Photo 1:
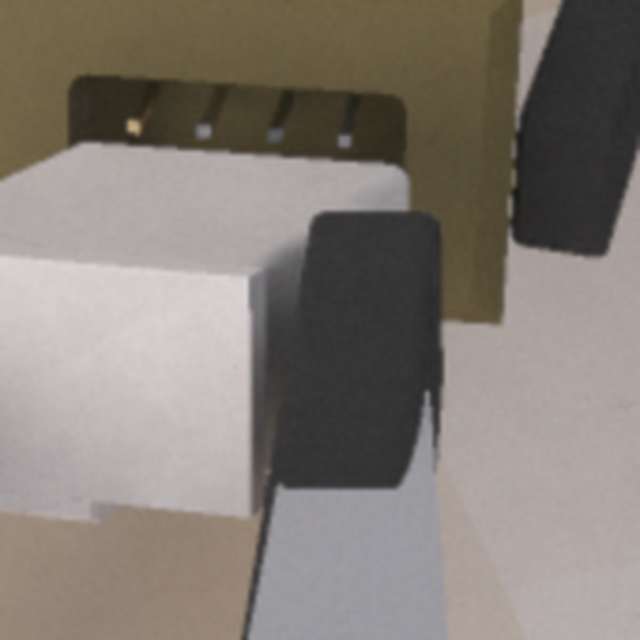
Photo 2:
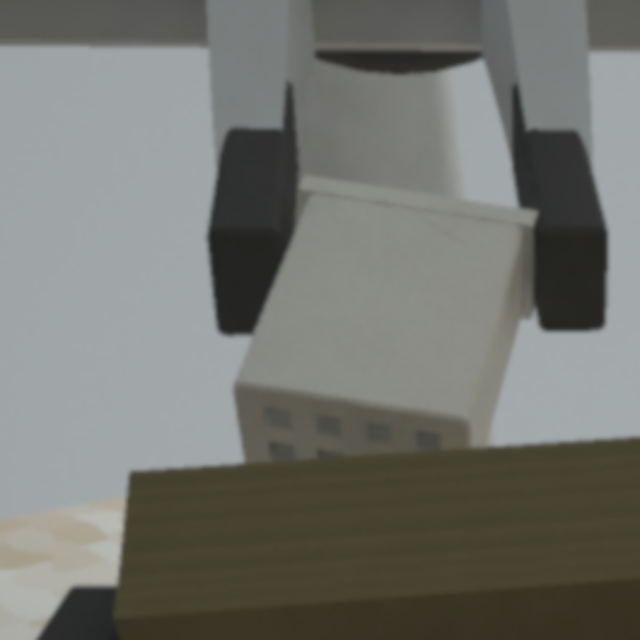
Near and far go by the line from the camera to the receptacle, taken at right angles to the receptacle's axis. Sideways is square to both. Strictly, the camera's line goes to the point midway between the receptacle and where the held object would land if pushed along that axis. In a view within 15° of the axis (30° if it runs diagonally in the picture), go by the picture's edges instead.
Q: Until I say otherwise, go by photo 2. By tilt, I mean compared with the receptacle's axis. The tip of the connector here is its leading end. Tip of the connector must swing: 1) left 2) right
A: 2
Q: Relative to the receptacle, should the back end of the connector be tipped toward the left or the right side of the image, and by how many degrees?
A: Toward the left side, 14 degrees
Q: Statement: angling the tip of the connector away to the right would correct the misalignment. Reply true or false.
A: true
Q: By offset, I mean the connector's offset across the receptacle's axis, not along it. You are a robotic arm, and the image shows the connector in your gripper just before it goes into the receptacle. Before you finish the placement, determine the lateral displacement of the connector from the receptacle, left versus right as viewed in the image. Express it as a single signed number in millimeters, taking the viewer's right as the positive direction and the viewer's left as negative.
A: -1.7 mm
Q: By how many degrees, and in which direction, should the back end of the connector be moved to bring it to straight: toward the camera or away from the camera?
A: 5°, away from the camera
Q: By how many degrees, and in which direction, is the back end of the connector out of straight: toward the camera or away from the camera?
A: 5°, toward the camera
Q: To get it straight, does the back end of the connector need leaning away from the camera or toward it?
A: Away from the camera
